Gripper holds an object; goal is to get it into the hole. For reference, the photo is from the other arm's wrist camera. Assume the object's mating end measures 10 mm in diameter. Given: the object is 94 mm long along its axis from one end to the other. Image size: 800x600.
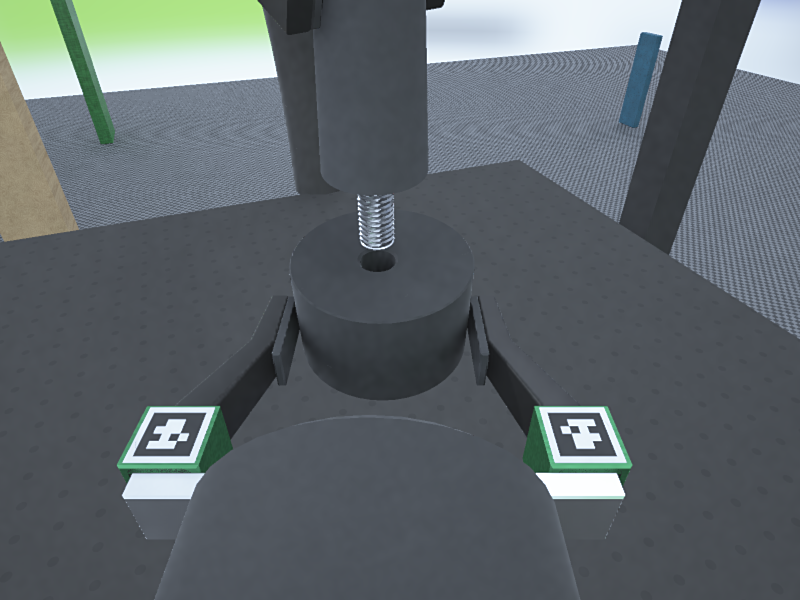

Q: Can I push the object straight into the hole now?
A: Yes. It's lined up and straight, so slide it straight in.
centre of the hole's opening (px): (377, 259)
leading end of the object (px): (377, 241)
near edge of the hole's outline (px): (378, 270)
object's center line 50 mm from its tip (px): (370, 56)
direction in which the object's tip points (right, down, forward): [0.00, 0.74, 0.67]
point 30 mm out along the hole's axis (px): (374, 166)
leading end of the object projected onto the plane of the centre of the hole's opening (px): (378, 259)
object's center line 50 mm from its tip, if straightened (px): (370, 56)
